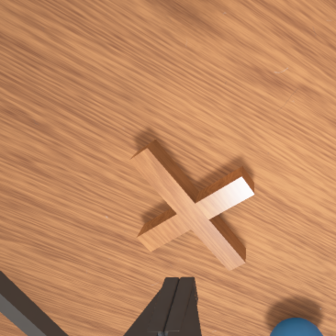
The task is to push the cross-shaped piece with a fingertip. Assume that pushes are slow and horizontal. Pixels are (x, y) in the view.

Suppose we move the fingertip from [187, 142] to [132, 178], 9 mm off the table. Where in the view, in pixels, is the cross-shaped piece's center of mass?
[195, 210]

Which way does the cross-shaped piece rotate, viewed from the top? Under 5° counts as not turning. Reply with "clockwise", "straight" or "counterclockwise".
counterclockwise
